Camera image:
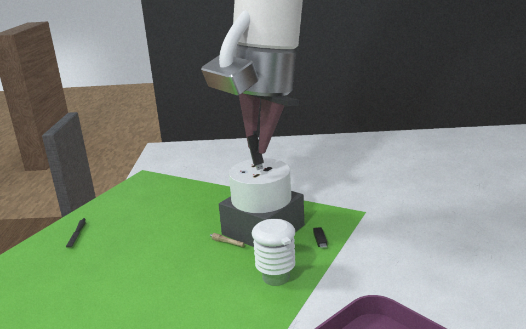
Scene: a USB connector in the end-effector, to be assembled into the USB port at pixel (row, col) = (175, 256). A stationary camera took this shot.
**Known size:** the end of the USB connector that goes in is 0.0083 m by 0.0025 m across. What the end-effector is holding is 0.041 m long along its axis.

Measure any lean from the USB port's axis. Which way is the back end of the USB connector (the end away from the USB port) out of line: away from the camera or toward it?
Away from the camera
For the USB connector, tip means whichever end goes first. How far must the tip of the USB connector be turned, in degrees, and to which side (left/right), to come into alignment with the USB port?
9 degrees, left
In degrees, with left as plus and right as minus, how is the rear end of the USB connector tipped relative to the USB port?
+9°
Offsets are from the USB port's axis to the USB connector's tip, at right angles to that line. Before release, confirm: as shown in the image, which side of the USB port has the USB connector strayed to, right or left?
Right
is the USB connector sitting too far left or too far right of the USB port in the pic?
too far right
